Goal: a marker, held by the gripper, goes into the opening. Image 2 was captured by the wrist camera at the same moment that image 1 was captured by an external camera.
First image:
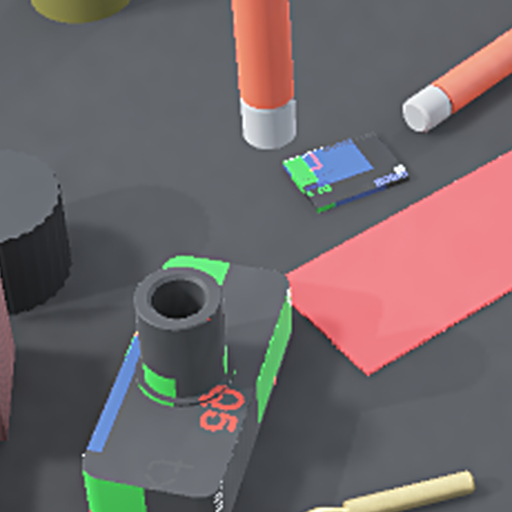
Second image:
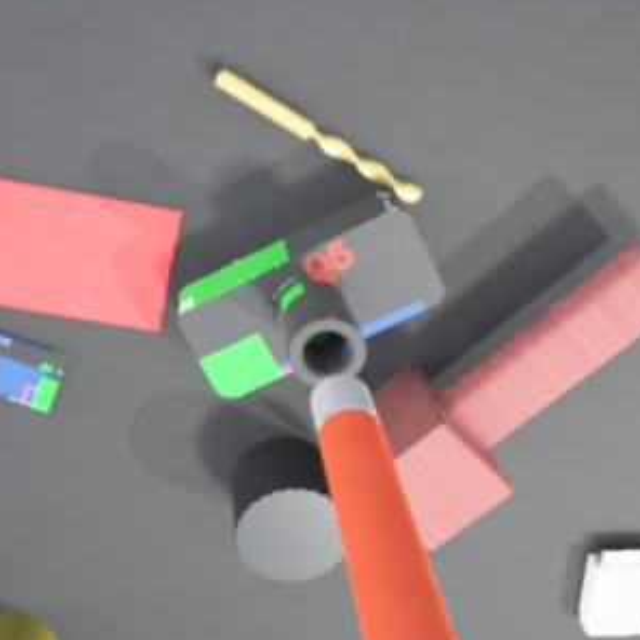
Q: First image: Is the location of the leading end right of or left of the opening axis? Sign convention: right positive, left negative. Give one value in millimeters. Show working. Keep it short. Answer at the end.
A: Leading end at x=270, y=135, opening at x=178, y=296
Gap along the axis ≈ 61.4 mm
Pushed straight in, it lands at x=276, y=325
Its miss has a component of 96.5 px right
Scale that way ≈ 3.99 px/mm
Offset = 96.5 / 3.99 = 24.2 mm
Final answer: 24.2
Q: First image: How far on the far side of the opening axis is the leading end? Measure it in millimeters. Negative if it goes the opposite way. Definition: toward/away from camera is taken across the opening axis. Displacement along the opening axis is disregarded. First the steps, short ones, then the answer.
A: The first image: leading end at x=270, y=135, opening at x=178, y=296
The second image: leading end at x=339, y=396, opening at x=327, y=354
Let g be the gap along the axis, d the offset away from the first image's camera, and s the offset to the right in the first image
s ≈ 24.2 mm
In the first image it looks 33.5 mm out along the axis: 0.7 g + 0.71 d - 0.03 s = 33.5
In the second image it looks -0.3 mm across the axis (right is positive): -0.89 d - 0.46 s = -0.3
Solving: g = 61.2 mm, d = -12.2 mm
Final answer: -12.2
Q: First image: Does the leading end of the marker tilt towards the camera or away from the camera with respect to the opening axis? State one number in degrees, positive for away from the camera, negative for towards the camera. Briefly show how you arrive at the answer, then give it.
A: If it were straight, the marker would be seen about 50° from end-on
It's seen about 52° from end-on
Its tail end leans 52 - 50 = 2° away from the camera, so its leading end points towards the camera
Final answer: -2
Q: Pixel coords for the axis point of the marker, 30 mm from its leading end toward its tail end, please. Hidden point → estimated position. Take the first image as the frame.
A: x=262, y=23
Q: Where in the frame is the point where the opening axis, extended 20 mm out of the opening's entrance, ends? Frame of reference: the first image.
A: x=172, y=239
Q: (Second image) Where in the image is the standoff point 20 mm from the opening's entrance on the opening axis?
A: x=339, y=392
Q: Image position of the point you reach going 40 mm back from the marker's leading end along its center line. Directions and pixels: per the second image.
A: x=385, y=555
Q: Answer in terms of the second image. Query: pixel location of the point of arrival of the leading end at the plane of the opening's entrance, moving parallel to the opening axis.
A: x=299, y=272
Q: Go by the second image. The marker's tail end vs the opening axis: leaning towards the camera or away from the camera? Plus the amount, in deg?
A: away, 2 degrees
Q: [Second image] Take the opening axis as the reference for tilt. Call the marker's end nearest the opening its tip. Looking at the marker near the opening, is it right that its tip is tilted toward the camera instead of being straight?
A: Yes
